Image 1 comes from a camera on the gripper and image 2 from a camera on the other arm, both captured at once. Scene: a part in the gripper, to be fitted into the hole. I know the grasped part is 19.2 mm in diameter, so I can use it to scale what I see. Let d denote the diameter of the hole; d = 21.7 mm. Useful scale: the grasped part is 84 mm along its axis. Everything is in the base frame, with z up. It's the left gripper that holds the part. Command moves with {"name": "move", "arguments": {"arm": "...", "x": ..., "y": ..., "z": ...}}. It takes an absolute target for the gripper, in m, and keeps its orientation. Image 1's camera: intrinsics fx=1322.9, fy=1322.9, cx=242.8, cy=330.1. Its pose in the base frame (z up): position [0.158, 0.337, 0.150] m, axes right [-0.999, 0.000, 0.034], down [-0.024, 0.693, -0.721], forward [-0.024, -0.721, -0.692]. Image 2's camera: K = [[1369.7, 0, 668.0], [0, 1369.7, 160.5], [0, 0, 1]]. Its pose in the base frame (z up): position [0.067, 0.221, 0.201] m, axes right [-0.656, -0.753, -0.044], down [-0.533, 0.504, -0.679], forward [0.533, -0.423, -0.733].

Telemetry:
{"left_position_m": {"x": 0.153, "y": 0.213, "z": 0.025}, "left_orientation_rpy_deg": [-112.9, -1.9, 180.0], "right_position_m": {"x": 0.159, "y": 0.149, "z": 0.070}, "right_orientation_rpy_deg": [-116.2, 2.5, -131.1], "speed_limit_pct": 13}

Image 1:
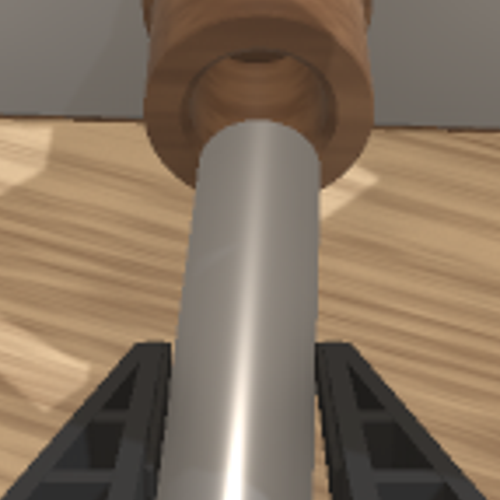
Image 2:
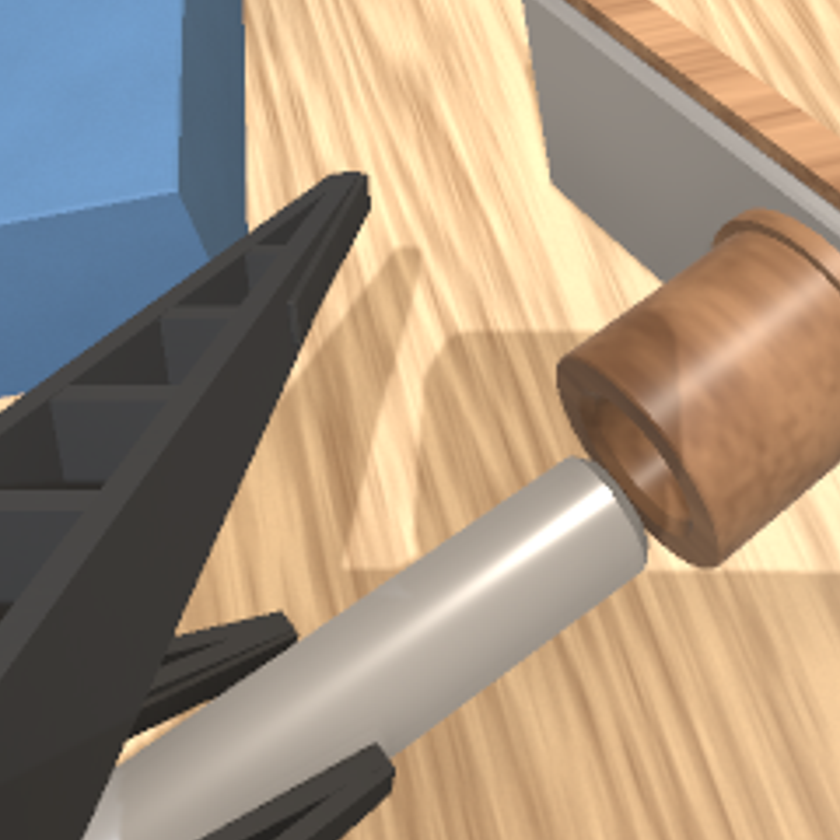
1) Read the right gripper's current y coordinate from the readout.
0.149
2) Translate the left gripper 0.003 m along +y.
{"name": "move", "arguments": {"arm": "left", "x": 0.153, "y": 0.216, "z": 0.025}}
